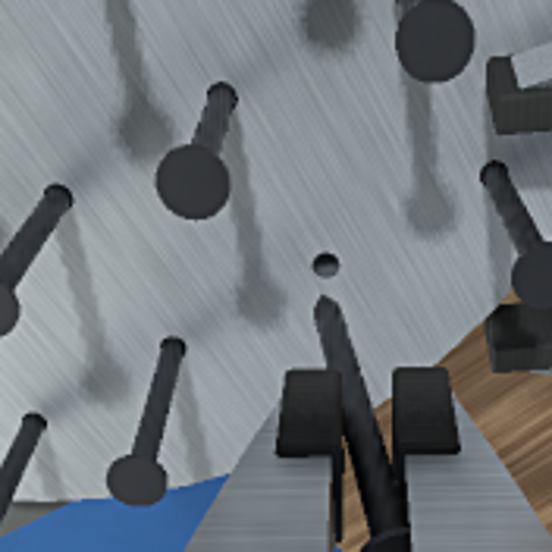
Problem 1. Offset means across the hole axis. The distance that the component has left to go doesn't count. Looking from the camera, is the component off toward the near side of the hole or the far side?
Near side
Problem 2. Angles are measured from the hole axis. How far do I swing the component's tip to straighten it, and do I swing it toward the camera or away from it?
2.0°, toward the camera
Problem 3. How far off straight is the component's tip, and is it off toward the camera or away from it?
2.0°, away from the camera
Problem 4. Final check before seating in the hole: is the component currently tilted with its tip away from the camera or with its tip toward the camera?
It is tilted with its tip 2.0° away from the camera.
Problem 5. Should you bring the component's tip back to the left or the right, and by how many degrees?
The right, 6.2°
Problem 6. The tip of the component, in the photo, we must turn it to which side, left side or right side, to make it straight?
right
